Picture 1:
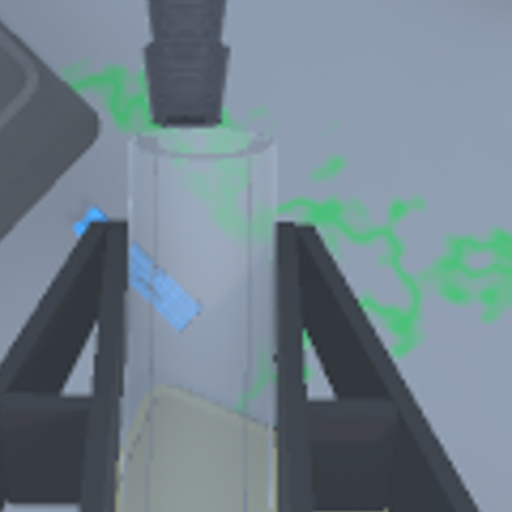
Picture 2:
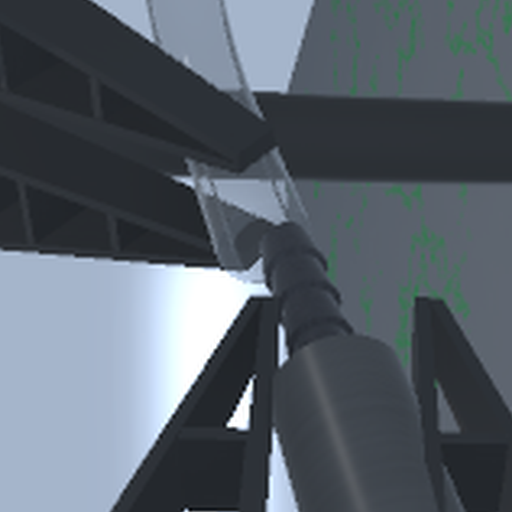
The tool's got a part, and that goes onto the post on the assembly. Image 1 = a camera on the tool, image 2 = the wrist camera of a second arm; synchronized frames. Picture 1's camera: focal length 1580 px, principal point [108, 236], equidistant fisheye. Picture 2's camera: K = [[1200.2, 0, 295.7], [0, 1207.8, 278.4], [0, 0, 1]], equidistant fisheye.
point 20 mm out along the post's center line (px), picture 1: [184, 327]
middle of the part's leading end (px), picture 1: [203, 143]

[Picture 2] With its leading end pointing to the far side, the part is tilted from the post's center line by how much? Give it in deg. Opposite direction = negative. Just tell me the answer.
+0.9
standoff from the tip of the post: 2.7 mm
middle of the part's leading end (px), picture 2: [265, 244]
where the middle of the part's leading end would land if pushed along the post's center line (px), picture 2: [268, 255]
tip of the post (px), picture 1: [186, 121]
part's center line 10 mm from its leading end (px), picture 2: [250, 205]
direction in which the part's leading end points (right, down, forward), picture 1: [0.03, -0.98, 0.19]

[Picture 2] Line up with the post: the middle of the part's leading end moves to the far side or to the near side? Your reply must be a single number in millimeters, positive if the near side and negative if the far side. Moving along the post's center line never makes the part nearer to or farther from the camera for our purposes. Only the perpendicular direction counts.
+1.1

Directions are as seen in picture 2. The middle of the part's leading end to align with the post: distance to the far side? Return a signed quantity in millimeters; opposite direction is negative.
-1.1
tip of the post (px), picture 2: [285, 242]
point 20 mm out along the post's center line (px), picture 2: [259, 168]
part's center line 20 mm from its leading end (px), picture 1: [199, 352]

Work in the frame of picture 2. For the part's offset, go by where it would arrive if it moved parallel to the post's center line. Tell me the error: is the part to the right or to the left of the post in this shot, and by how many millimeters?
To the left, 2.7 millimeters

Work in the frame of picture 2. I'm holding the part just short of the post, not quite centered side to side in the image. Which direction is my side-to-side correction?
Rightward.
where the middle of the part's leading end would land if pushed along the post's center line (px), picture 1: [203, 115]
